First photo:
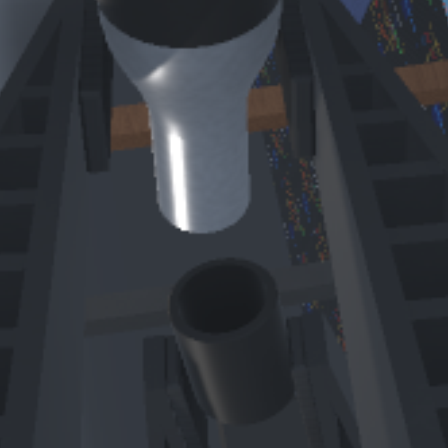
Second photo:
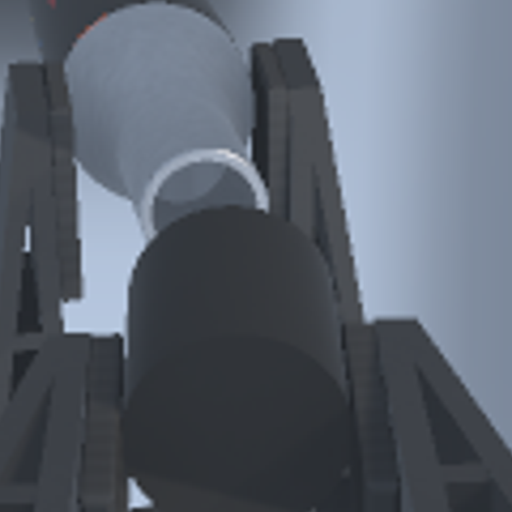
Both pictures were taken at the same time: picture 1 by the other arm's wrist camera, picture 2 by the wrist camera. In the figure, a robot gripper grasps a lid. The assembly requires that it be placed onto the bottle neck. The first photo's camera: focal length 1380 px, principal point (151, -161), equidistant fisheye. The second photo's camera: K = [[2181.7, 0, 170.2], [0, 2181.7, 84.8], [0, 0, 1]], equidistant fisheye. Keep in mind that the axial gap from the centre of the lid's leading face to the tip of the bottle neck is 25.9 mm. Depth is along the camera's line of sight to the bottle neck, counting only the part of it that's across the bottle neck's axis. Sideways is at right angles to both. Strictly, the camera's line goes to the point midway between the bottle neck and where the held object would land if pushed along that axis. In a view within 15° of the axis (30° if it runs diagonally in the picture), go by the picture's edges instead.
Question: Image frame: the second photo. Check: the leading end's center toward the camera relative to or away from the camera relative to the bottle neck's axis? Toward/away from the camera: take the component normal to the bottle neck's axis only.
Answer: toward
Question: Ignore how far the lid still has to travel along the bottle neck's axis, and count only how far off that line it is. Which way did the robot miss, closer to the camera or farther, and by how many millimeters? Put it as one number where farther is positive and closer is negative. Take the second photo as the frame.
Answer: -2.2 mm
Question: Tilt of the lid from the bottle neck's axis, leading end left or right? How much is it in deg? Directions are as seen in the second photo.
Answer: right, 9°
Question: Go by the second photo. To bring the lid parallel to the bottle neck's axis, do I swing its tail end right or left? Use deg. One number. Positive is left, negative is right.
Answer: -9
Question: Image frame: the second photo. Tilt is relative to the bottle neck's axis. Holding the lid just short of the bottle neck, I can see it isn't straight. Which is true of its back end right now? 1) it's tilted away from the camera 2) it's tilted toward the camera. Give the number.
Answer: 1
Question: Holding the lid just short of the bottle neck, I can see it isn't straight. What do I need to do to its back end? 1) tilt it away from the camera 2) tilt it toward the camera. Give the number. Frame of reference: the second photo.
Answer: 2
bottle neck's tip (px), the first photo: (204, 198)
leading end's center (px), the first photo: (221, 298)
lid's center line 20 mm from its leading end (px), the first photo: (244, 376)
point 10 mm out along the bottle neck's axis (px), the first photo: (207, 244)
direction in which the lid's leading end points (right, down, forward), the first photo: [-0.21, -0.84, -0.51]
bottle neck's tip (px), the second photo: (204, 211)
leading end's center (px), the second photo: (230, 297)
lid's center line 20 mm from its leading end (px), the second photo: (236, 425)
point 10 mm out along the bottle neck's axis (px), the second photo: (221, 249)
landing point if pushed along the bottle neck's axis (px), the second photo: (186, 194)
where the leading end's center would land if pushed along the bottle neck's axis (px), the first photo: (215, 186)
